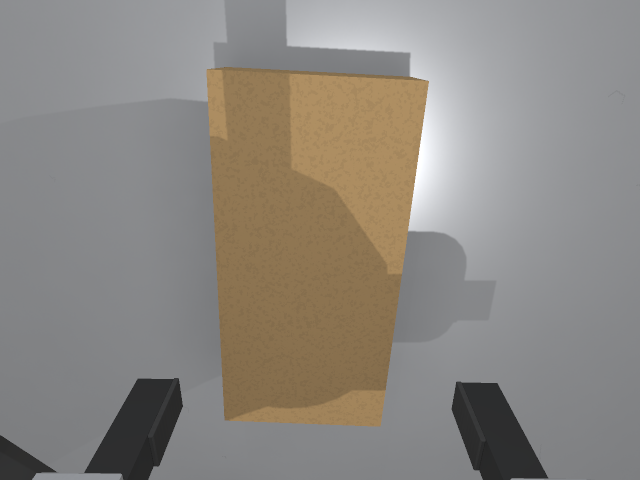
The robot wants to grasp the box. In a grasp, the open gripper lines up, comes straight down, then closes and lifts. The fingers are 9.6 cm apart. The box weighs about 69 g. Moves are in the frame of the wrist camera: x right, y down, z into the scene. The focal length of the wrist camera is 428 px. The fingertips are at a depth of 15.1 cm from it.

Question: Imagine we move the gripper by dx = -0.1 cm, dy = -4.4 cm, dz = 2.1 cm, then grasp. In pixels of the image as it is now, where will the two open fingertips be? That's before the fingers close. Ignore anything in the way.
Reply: (195, 263) and (434, 266)

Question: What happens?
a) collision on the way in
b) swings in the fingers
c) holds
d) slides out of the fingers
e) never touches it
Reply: c
